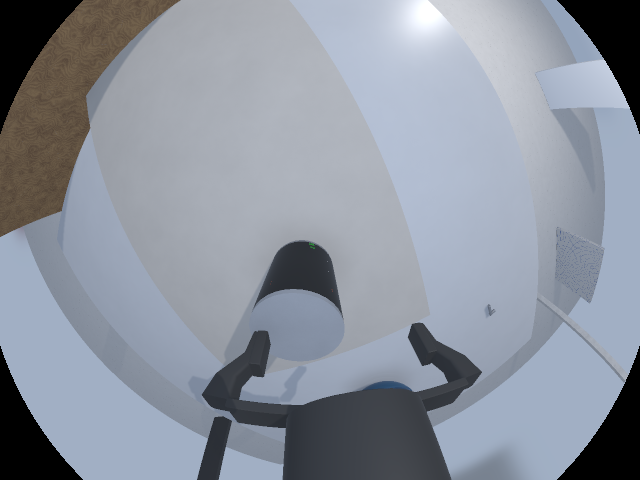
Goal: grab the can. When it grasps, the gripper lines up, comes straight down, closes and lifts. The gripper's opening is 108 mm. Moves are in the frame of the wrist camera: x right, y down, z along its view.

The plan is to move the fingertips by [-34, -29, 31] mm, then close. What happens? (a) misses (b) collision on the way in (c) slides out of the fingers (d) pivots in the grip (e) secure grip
e
